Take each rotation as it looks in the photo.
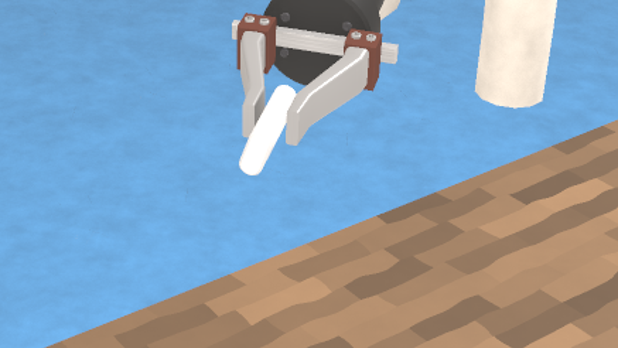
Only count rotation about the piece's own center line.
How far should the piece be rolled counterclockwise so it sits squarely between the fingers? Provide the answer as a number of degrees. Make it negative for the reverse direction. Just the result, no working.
+18.1
